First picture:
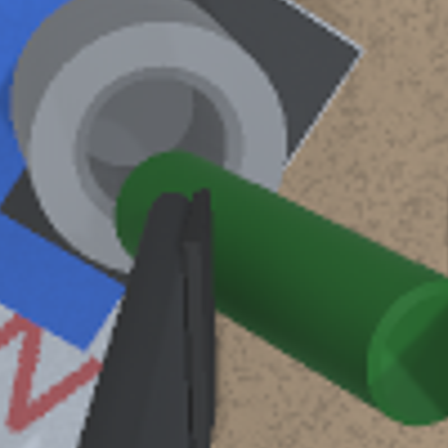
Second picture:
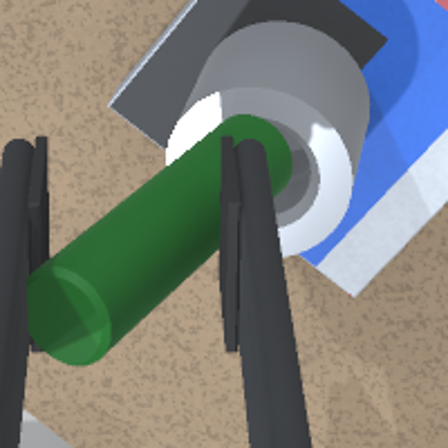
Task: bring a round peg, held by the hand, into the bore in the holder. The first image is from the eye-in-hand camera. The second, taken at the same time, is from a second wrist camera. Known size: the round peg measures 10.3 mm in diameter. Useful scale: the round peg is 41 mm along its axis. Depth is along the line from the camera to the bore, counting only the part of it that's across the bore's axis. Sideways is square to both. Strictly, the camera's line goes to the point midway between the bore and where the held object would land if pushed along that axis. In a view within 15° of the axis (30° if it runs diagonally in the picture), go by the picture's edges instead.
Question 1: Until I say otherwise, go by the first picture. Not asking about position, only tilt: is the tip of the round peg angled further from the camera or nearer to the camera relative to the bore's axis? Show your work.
Tip at (166, 208)
30 mm back along its center line: (350, 309)
If it were straight, that would be at (232, 321)
The difference has a component of 58.2 px further from the camera
At about 13.07 px/mm, that's 58.2 / 13.07 = 4.5 mm
Its back end leans asin(4.5 / 30) = 9° that way, so its tip points nearer to the camera
=> Nearer

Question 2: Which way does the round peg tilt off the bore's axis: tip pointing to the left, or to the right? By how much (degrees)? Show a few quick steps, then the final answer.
Tip at (166, 208)
30 mm back along its center line: (350, 309)
If it were straight, that would be at (232, 321)
The difference has a component of 107.7 px to the right
At about 14.12 px/mm, that's 107.7 / 14.12 = 7.6 mm
Its back end leans asin(7.6 / 30) = 15° that way, so its tip points to the left
=> Left, 15 deg

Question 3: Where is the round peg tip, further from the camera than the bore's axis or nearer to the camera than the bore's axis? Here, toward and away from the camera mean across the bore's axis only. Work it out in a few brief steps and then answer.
The first picture: tip at (166, 208), bore at (159, 150)
The second picture: tip at (254, 154), bore at (257, 174)
Let g be the gap along the axis, d the offset away from the first picture's camera, and s the offset to the right in the first picture
s ≈ -2.0 mm
In the first picture it looks 4.4 mm out along the axis: 0.28 g + 0.96 d + 0.02 s = 4.4
In the second picture it looks -2.0 mm out along the axis: 0.48 g - 0.63 d + 0.61 s = -2.0
Solving: g = 3.2 mm, d = 3.7 mm
=> Further
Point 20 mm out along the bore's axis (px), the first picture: (199, 212)
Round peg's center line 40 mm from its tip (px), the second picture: (68, 313)
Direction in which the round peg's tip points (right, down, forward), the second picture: [0.50, -0.25, 0.83]
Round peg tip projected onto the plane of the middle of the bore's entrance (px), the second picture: (259, 141)
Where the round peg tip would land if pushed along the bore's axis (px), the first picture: (160, 198)

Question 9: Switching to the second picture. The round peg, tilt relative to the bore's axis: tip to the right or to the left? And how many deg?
Right, 17 deg

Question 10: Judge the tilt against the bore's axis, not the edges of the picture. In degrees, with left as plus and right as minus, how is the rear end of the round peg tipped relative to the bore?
+17°
